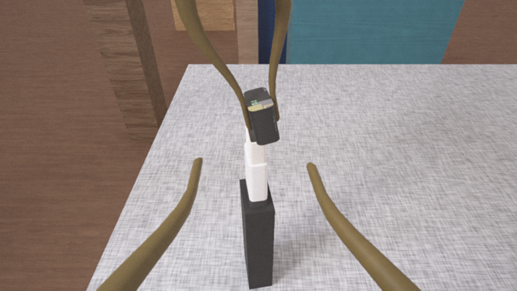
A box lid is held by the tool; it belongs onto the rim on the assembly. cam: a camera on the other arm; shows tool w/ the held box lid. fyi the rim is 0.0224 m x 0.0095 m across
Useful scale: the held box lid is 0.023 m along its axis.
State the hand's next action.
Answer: Swing the box lid's top 11° right and 3° towards the camera, pivoting on its leading end. Move the box lid 6.1 mm left and 3.0 mm away from the camera. Then guide it straight on.
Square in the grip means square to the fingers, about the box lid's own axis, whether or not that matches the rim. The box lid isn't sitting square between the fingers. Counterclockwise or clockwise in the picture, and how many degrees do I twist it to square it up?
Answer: Counterclockwise, 7°
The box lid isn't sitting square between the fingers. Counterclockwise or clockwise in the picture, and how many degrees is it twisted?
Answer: Clockwise, 7°
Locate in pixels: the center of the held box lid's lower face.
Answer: (265, 132)
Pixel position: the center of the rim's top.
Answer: (255, 132)
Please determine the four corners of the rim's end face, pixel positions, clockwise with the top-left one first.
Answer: (245, 122), (259, 121), (265, 142), (250, 144)
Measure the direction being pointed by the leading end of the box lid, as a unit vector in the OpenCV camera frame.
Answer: [0.19, 0.80, 0.57]
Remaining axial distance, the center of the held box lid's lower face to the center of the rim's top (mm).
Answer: 2.2 mm
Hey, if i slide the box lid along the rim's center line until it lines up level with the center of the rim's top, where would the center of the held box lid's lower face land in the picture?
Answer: (265, 135)
